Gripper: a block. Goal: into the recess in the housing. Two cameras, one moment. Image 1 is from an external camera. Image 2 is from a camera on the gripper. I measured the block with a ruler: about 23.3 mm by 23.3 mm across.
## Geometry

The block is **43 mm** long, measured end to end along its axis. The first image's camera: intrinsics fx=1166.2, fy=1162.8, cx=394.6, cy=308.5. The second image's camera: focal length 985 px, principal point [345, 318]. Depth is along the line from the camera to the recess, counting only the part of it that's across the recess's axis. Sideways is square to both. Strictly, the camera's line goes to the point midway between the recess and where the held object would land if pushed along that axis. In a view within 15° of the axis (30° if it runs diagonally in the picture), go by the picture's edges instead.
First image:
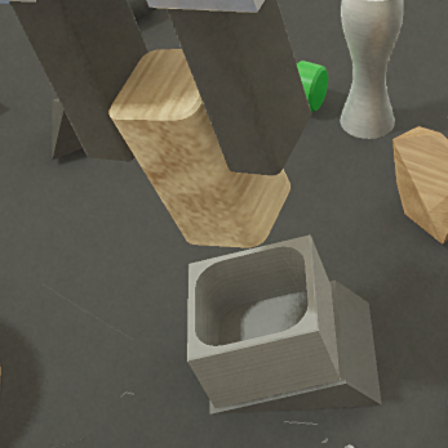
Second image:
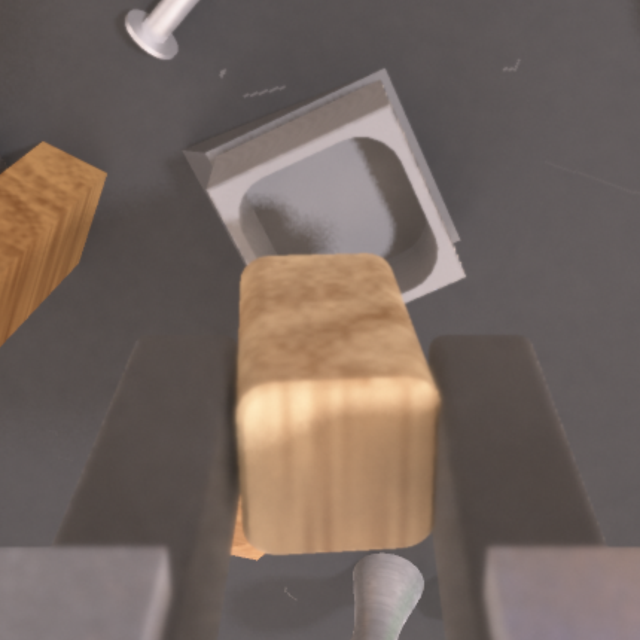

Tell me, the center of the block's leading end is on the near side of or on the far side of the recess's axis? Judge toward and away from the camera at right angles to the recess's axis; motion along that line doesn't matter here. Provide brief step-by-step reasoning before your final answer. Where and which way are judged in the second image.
The second image: tip at [317, 323], recess at [339, 235]
The first image: tip at [239, 213], recess at [250, 294]
Let g be the gap along the axis, d the offset away from the second image's camera, and s the offset to the right in the second image
s ≈ -4.5 mm
In the second image it looks 13.4 mm out along the axis: 0.34 g + 0.94 d + 0.03 s = 13.4
In the first image it looks 19.6 mm out along the axis: 0.71 g + 0.54 d + 0.44 s = 19.6
Solving: g = 26.8 mm, d = 4.7 mm
Answer: Far side
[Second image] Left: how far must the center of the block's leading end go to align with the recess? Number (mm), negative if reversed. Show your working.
Tip at [317, 323], recess at [339, 235]
Gap along the axis ≈ 26.9 mm
Pushed straight in, it lands at [315, 260]
Its miss has a component of 25.1 px left
Scale that way ≈ 5.54 px/mm
Offset = 25.1 / 5.54 = 4.5 mm
Answer: -4.5
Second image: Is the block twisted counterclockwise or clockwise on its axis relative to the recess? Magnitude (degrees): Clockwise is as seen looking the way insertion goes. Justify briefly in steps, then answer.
Across its tip, its midline runs from [247, 325] to [386, 320]
Matched to the recess, that would run from [255, 352] to [380, 294]
So it's rolled about 25° clockwise
Answer: 25 degrees clockwise
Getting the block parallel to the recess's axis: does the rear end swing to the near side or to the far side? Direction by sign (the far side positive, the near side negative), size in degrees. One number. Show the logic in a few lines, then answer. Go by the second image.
Tip at [317, 323]
30 mm back along its center line: [331, 416]
If it were straight, that would be at [320, 422]
The difference has a component of 4.8 px to the near side
At about 6.7 px/mm, that's 4.8 / 6.7 = 0.7 mm
Its rear end leans asin(0.7 / 30) = 1° that way, so its tip points to the far side
Answer: 1
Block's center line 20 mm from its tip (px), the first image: [208, 156]
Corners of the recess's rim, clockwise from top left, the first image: [195, 266], [303, 241], [309, 325], [194, 352]
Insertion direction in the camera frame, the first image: [0.22, 0.63, 0.74]
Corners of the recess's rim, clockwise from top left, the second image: [222, 196], [383, 121], [451, 272], [299, 338]
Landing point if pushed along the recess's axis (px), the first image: [271, 283]
